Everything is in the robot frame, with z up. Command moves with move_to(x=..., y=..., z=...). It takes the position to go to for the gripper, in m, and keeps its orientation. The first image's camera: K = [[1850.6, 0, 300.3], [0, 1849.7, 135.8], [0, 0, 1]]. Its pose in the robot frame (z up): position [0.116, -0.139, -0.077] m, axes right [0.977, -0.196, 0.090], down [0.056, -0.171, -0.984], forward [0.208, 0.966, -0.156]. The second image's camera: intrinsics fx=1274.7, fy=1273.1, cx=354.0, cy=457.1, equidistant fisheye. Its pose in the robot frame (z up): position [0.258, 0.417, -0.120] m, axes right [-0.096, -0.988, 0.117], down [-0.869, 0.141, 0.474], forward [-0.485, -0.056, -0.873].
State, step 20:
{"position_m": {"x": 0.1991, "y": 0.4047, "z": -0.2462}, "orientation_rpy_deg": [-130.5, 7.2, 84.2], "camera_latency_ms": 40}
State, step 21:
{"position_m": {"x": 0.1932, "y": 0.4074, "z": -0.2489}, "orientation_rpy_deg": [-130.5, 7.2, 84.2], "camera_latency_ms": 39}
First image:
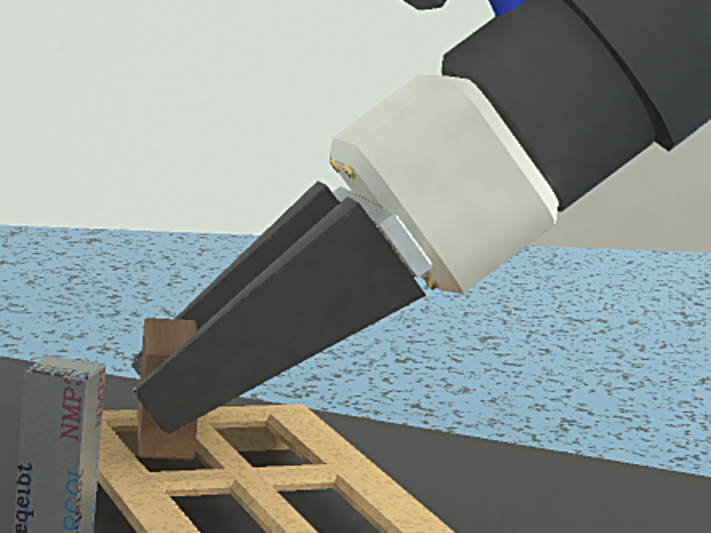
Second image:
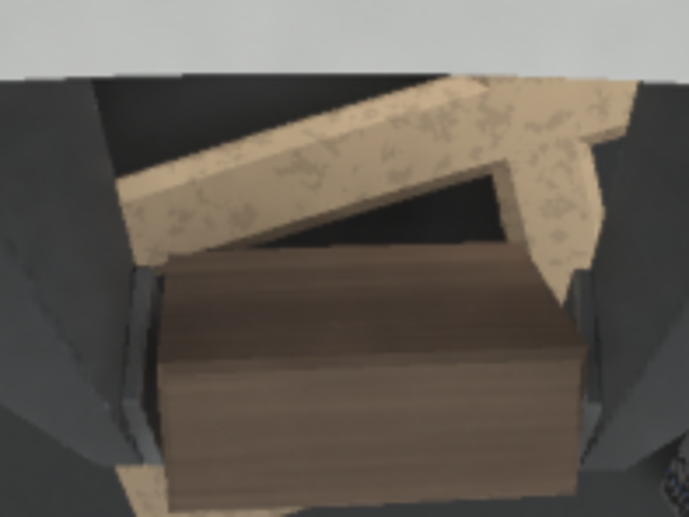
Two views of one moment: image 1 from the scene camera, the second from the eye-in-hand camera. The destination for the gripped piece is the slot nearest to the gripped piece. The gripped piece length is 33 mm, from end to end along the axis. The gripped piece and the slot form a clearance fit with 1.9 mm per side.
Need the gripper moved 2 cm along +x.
move_to(x=0.2132, y=0.4074, z=-0.2489)
